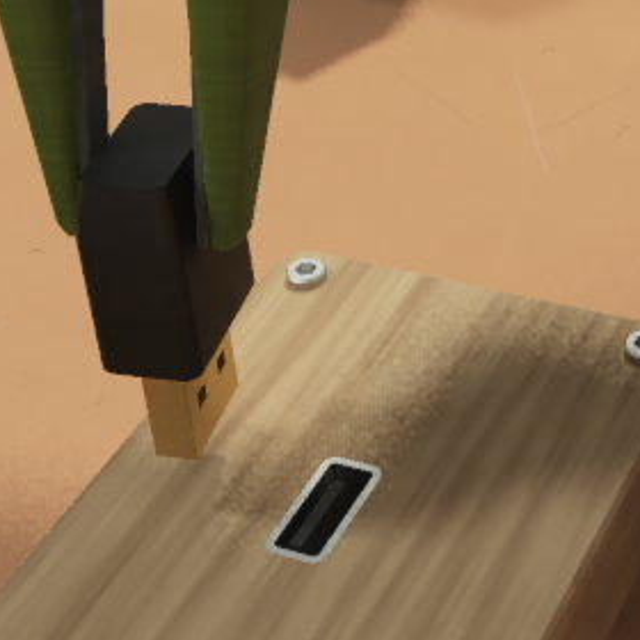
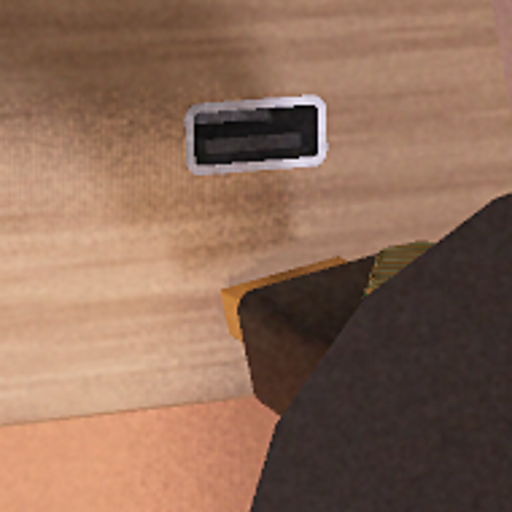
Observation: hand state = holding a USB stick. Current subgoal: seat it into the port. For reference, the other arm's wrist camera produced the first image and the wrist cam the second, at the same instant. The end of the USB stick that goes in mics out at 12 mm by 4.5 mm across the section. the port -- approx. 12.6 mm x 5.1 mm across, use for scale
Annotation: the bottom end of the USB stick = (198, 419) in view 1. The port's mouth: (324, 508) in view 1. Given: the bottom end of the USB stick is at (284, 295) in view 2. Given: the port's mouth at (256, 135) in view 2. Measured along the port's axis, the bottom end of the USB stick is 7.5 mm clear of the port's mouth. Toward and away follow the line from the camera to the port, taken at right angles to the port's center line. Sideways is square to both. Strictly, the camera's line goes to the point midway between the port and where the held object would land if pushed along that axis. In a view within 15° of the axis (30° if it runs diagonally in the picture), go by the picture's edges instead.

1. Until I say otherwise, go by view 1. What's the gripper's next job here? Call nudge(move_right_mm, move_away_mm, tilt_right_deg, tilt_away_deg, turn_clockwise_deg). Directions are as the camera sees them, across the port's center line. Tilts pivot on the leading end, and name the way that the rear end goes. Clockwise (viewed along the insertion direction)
nudge(10.8, -8.8, -1, -1, 10)
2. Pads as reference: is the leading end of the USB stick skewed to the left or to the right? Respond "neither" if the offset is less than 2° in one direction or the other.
neither
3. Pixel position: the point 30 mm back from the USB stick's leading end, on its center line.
(154, 175)
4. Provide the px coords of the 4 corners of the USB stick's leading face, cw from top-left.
(199, 379), (239, 384), (197, 462), (155, 457)
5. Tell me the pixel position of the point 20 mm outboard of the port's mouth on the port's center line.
(299, 355)
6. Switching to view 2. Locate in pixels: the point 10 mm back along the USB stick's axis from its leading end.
(326, 318)
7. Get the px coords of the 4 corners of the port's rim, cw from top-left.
(193, 112), (317, 104), (318, 156), (194, 166)
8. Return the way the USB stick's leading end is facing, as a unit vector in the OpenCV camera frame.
[-0.27, -0.11, 0.96]
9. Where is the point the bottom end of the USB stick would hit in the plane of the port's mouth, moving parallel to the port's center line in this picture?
(254, 279)
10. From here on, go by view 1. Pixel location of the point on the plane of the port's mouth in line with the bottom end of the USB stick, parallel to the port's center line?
(209, 474)
